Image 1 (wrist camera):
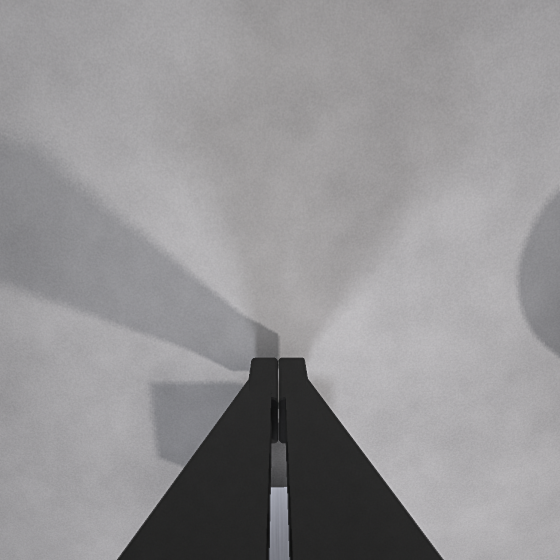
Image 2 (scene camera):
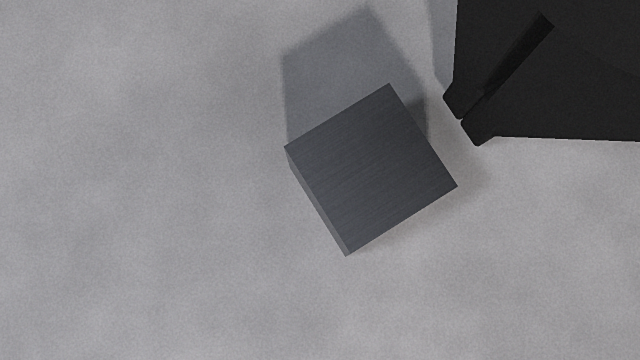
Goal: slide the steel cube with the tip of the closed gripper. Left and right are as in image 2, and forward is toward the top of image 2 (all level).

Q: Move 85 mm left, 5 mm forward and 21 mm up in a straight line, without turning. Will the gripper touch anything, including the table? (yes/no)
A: yes
